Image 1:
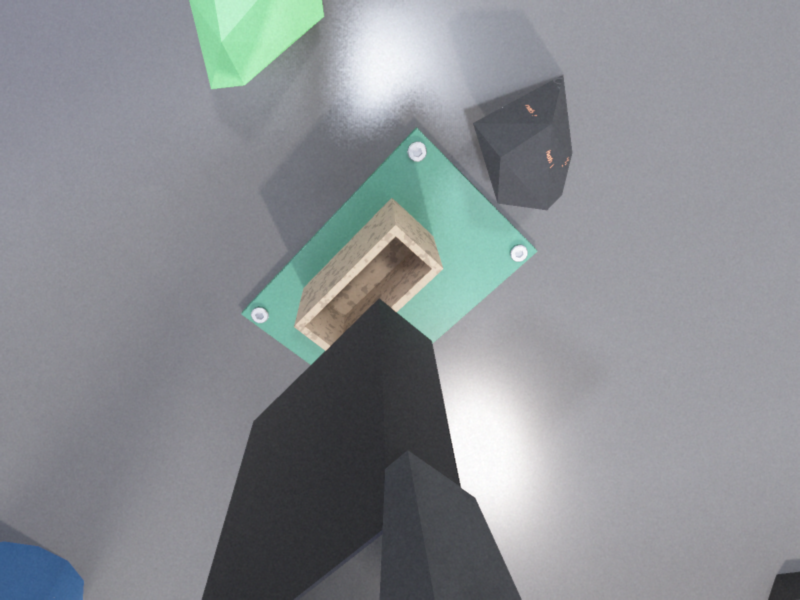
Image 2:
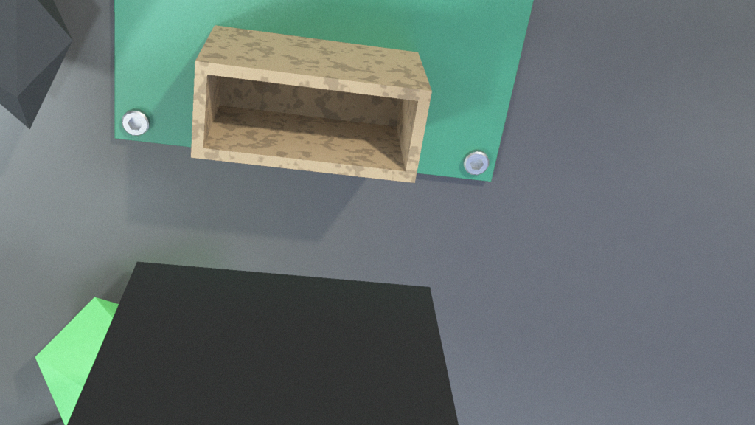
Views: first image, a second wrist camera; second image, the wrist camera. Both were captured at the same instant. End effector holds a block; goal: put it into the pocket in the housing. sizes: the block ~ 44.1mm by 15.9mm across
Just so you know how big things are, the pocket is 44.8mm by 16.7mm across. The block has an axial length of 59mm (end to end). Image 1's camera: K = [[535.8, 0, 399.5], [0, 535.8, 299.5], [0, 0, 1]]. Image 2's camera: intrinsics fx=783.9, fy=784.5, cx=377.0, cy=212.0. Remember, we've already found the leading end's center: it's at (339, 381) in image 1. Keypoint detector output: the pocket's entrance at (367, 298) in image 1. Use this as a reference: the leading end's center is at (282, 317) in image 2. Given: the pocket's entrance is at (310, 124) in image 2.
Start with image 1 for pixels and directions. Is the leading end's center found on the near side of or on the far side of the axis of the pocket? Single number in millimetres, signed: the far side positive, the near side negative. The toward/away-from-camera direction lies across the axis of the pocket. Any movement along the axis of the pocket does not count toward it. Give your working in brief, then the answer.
Image 1: leading end at (339, 381), pocket at (367, 298)
Image 2: leading end at (282, 317), pocket at (310, 124)
Let g be the gap along the axis, d the offset away from image 1's camera, and s the offset to the right in image 1
s ≈ -6.5 mm
In image 1 it looks 19.2 mm out along the axis: 0.45 g + 0.89 d + 0.04 s = 19.2
In image 2 it looks 30.0 mm out along the axis: 0.36 g - 0.57 d - 0.74 s = 30.0
Solving: g = 58.1 mm, d = -7.5 mm
=> -7.5

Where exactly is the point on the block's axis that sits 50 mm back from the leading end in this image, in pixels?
(323, 582)

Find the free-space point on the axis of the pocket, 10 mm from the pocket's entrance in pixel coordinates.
(367, 312)

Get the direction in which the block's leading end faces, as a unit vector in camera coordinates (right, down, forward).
[-0.05, -0.46, 0.89]

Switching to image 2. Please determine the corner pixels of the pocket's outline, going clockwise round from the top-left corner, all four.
(207, 74), (418, 100), (405, 171), (203, 148)

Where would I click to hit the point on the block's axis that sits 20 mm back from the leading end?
(274, 403)

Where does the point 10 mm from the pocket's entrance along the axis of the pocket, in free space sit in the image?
(308, 142)

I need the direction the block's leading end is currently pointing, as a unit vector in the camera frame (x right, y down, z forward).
[-0.05, -0.46, 0.89]

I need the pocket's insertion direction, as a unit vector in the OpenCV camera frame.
[-0.05, -0.46, 0.89]

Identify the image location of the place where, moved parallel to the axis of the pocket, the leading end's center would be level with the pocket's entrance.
(296, 165)

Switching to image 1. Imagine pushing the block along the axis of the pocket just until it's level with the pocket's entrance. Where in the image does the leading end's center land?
(348, 276)
